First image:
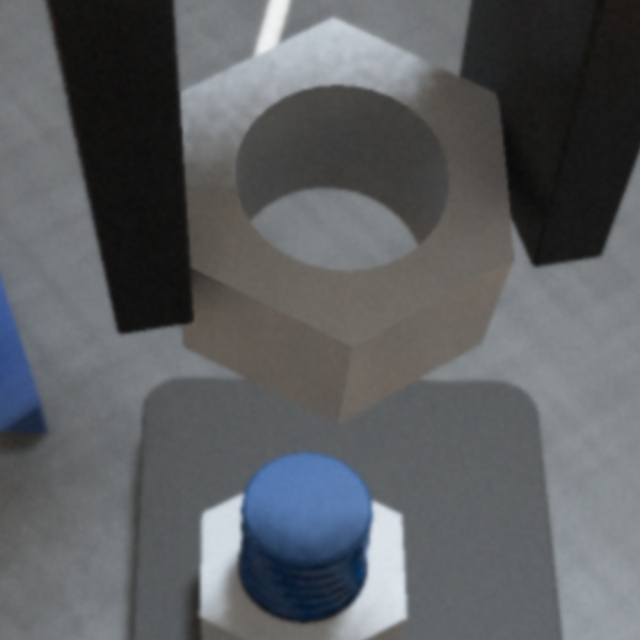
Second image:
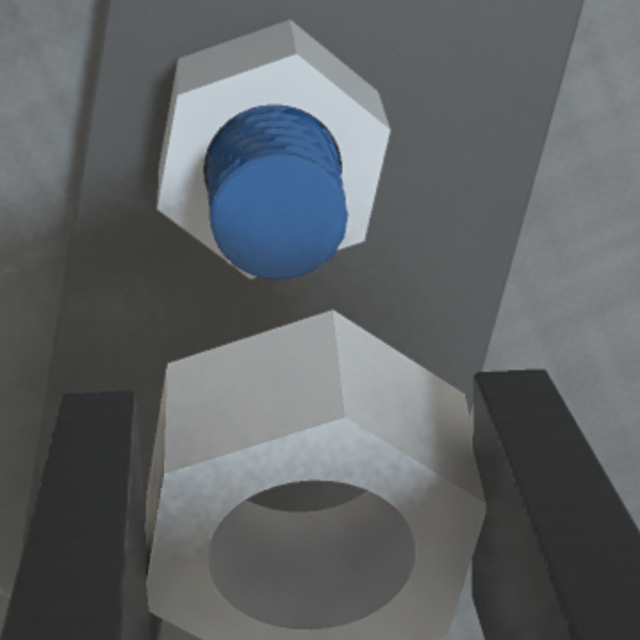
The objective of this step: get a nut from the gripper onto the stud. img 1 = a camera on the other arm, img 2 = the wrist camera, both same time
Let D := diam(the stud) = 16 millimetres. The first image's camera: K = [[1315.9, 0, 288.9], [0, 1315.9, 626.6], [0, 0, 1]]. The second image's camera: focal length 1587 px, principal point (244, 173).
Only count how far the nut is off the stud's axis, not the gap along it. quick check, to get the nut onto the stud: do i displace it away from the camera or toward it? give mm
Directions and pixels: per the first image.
away from the camera, 2 mm
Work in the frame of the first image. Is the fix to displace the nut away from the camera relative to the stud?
Yes
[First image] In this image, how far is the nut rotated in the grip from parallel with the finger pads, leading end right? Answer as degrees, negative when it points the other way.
1
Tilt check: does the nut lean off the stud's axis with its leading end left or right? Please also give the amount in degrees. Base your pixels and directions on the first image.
left, 2°
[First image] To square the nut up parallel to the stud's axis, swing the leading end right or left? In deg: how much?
right, 2°
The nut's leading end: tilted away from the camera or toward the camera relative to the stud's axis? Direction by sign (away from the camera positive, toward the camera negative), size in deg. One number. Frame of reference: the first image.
9
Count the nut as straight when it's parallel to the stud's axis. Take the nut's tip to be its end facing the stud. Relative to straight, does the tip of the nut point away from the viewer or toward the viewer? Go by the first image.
away
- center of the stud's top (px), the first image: (307, 506)
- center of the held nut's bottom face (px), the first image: (329, 270)
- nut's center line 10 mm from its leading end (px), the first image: (338, 203)
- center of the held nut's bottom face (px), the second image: (302, 442)
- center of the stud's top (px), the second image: (279, 219)
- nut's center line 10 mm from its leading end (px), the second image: (309, 525)
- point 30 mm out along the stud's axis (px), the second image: (296, 352)
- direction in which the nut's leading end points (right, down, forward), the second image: [-0.02, -0.53, 0.84]
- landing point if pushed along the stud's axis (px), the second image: (277, 234)
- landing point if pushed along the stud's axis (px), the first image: (308, 519)
